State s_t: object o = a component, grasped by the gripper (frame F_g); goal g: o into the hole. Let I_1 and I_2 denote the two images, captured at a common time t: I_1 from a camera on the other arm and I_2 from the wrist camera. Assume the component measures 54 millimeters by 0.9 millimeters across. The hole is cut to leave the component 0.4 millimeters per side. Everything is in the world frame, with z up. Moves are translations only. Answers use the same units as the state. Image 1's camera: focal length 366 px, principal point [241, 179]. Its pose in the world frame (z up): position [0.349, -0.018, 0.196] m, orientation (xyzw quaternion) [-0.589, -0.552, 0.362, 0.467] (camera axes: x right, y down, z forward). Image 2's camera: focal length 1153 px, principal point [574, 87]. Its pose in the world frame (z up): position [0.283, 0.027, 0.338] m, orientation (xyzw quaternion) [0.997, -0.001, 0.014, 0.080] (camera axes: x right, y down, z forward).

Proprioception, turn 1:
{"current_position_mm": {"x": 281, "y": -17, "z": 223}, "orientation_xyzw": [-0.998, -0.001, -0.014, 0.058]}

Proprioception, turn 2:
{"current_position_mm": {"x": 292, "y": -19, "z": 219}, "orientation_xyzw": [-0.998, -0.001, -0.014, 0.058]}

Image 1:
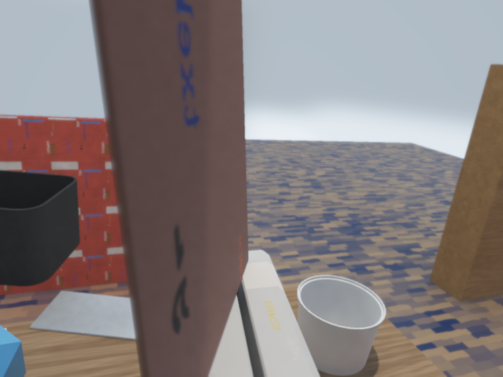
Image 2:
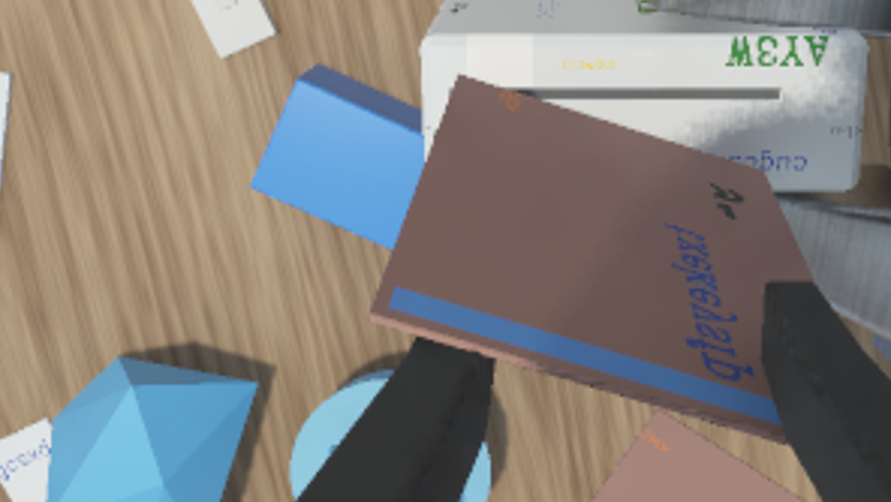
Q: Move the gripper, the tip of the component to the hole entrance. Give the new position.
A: {"x": 293, "y": -14, "z": 219}
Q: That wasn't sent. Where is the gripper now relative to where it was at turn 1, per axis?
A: {"x": 11, "y": -2, "z": -4}
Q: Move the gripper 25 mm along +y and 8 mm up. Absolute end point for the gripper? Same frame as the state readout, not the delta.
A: {"x": 292, "y": 6, "z": 227}
